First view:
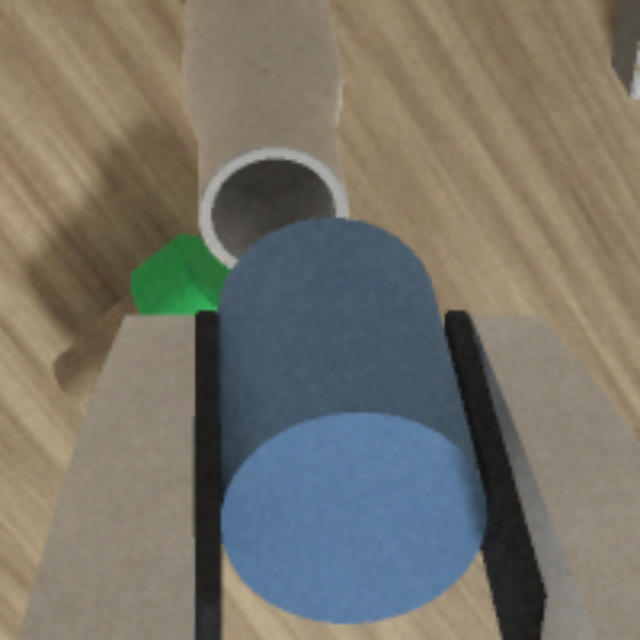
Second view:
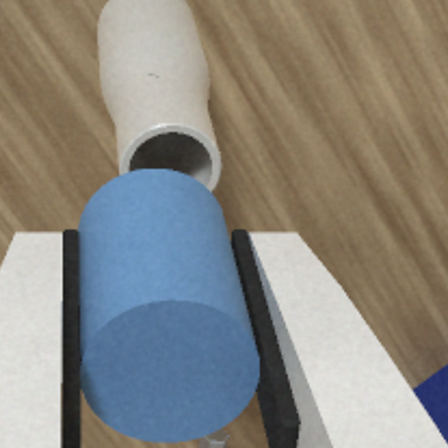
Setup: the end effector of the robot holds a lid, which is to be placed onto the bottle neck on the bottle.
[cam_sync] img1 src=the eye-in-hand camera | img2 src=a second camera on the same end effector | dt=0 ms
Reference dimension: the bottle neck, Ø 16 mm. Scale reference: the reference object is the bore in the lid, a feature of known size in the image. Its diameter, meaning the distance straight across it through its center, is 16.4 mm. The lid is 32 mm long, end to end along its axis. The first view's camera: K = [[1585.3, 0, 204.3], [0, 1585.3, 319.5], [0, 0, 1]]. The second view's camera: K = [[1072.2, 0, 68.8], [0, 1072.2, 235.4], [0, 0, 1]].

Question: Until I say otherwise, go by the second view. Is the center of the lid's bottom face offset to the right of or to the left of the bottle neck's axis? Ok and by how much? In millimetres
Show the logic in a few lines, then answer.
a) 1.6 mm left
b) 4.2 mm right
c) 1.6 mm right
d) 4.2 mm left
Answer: Leading end at (151, 232), bottle neck at (170, 170)
Gap along the axis ≈ 19.7 mm
Pushed straight on, it lands at (143, 168)
Its miss has a component of 26.8 px to the left
Scale that way ≈ 6.45 px/mm
Offset = 26.8 / 6.45 = 4.2 mm
=> d

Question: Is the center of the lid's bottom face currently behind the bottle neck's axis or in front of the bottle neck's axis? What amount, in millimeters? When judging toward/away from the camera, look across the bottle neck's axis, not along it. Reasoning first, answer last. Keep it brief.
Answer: The second view: leading end at (151, 232), bottle neck at (170, 170)
The first view: leading end at (326, 313), bottle neck at (273, 215)
Let g be the gap along the axis, d the offset away from the second view's camera, and s the offset to the right in the second view
s ≈ -4.2 mm
In the second view it looks 8.1 mm out along the axis: 0.47 g + 0.88 d + 0.02 s = 8.1
In the first view it looks 9.7 mm out along the axis: 0.46 g - 0.89 d + 0.07 s = 9.7
Solving: g = 19.5 mm, d = -1.1 mm
=> in front, 1.1 mm

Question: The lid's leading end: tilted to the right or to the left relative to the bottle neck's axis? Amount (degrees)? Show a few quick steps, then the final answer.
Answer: Leading end at (151, 232)
30 mm back along its center line: (168, 364)
If it were straight, that would be at (168, 364)
The difference has a component of 0.0 px to the right
At about 8.66 px/mm, that's 0.0 / 8.66 = 0.0 mm
Its back end leans asin(0.0 / 30) = 0° that way
=> 0°
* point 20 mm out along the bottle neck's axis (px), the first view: (281, 311)
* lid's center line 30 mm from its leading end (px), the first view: (351, 508)
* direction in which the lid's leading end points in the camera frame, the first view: [0.00, -0.51, 0.86]
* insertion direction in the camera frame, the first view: [0.00, -0.51, 0.86]
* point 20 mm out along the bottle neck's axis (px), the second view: (182, 236)
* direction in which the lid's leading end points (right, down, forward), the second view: [0.00, -0.51, 0.86]
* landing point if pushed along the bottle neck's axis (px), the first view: (314, 218)
